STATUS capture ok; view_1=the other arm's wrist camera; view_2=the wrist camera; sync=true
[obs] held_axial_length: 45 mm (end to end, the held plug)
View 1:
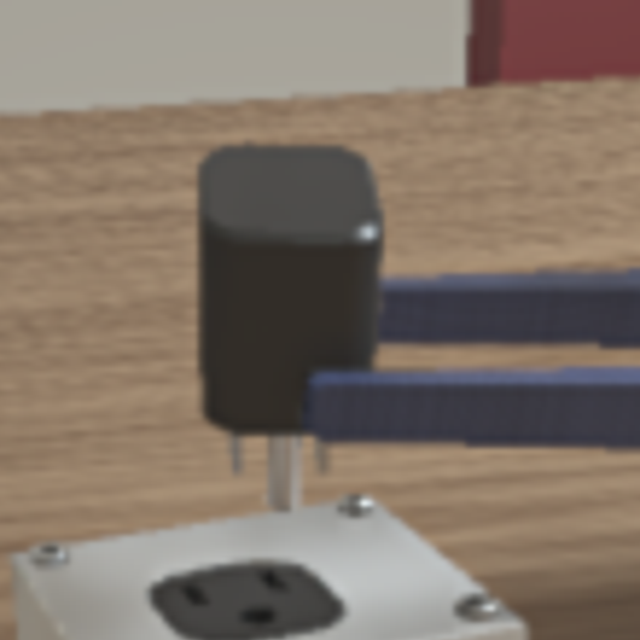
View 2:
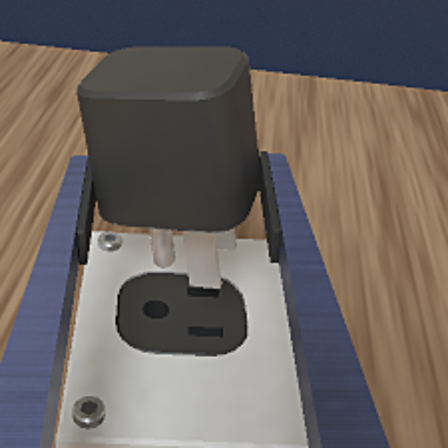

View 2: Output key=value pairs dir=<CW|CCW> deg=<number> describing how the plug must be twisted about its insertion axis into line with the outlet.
dir=CCW deg=18.3
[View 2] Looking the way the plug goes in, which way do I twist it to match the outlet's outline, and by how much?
Counterclockwise, 18.3°
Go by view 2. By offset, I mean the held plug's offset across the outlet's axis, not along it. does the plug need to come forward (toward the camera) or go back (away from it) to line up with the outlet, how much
back, 6 mm
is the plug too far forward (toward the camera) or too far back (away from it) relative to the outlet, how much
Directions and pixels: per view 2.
too far forward, 6 mm
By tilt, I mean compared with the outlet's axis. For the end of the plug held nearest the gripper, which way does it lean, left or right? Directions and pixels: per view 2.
left
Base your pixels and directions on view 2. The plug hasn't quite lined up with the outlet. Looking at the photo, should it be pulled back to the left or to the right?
It should be pulled back to the left.
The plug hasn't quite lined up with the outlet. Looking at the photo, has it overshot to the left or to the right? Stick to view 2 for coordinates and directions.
It has overshot to the right.
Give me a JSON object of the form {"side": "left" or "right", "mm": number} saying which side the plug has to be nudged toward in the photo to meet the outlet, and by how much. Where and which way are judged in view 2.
{"side": "left", "mm": 1}
